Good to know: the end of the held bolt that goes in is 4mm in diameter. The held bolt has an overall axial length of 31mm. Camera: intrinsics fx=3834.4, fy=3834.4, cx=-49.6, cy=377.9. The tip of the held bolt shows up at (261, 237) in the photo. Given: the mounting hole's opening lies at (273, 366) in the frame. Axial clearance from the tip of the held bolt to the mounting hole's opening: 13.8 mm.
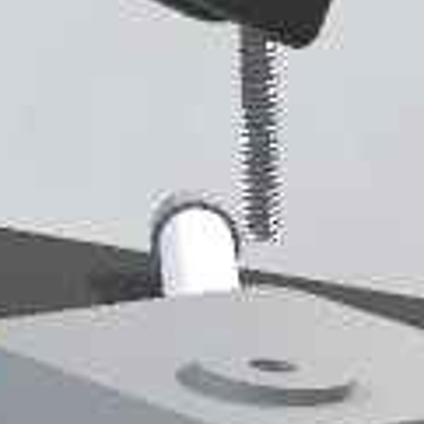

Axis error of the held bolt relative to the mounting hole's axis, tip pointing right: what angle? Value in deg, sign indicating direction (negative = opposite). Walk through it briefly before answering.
Tip at (261, 237)
10 mm back along its center line: (259, 139)
If it were straight, that would be at (274, 139)
The difference has a component of 14.1 px left
At about 10.1 px/mm, that's 14.1 / 10.1 = 1.4 mm
Its back end leans asin(1.4 / 10) = 8° that way, so its tip points right
Answer: +8
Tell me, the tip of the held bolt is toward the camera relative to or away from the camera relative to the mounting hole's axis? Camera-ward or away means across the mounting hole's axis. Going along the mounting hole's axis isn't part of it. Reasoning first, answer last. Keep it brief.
Tip at (261, 237), mounting hole at (273, 366)
Gap along the axis ≈ 13.8 mm
Pushed straight in, it lands at (244, 369)
Its miss has a component of 7.0 px toward the camera
Scale that way ≈ 2.47 px/mm
Offset = 7.0 / 2.47 = 2.8 mm
Answer: toward
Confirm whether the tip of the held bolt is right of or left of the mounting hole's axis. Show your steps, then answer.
Tip at (261, 237), mounting hole at (273, 366)
Gap along the axis ≈ 13.8 mm
Pushed straight in, it lands at (244, 369)
Its miss has a component of 28.4 px left
Scale that way ≈ 9.91 px/mm
Offset = 28.4 / 9.91 = 2.9 mm
Answer: left
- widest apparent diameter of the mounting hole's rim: 50 px
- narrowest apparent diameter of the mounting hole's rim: 13 px
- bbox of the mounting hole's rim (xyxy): [248, 359, 298, 373]
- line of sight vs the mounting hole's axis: 76°
